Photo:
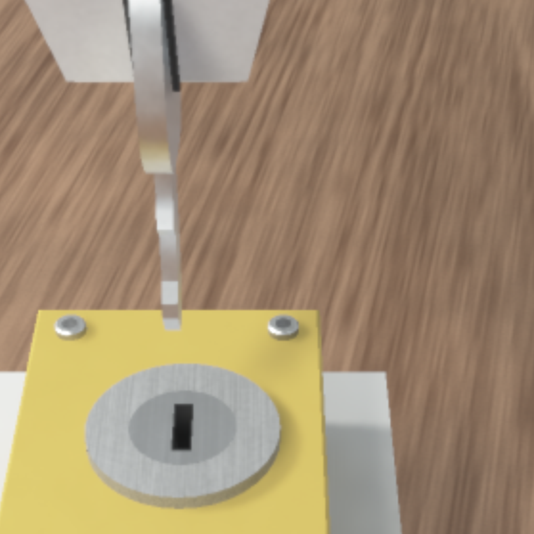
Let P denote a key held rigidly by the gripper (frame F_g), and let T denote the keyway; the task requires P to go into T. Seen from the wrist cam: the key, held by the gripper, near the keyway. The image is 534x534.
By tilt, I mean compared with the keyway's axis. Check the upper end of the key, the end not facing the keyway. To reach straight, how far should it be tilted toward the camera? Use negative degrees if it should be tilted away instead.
10.3°
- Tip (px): (173, 325)
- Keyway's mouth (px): (182, 426)
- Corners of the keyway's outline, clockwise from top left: (174, 403), (193, 403), (191, 450), (170, 450)
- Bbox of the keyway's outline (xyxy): [170, 403, 193, 450]
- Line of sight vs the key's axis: 62.6 deg
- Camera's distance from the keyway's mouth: 15.3 cm
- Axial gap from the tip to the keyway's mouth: 16 mm
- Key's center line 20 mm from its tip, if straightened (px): (162, 173)
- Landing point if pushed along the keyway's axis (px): (181, 425)
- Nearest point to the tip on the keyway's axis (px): (175, 326)
